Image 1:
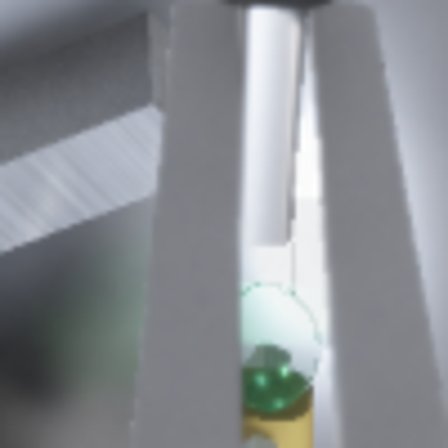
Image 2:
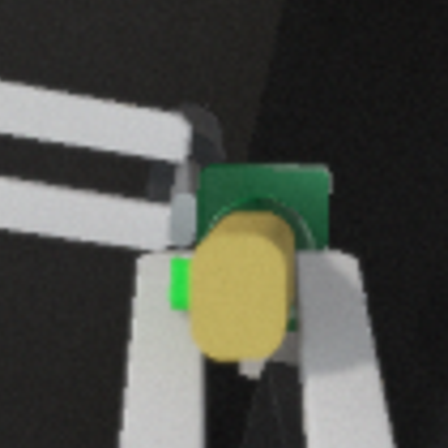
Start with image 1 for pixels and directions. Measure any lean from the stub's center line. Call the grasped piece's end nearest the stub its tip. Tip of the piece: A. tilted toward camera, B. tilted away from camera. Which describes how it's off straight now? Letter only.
B
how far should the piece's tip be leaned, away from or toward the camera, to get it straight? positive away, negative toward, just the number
-5.2°
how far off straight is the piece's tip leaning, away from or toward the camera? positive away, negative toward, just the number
+5.2°
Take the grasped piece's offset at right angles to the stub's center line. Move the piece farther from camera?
No
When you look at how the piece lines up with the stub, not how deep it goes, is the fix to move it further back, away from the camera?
No
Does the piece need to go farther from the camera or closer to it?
Closer to the camera, by 10.4 mm.
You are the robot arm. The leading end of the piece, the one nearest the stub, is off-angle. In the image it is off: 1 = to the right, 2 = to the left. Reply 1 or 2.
2
